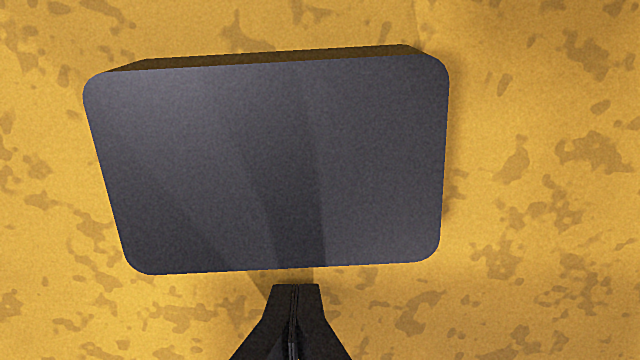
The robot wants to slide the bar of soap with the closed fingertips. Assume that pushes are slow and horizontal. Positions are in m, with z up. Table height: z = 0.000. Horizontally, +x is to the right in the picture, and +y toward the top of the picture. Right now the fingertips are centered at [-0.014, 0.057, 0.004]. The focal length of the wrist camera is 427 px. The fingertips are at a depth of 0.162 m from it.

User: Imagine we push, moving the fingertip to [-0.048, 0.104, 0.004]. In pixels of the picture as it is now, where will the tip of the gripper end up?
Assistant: [191, 193]

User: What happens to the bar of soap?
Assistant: It slides, and turns clockwise by about 25° (seen from above).
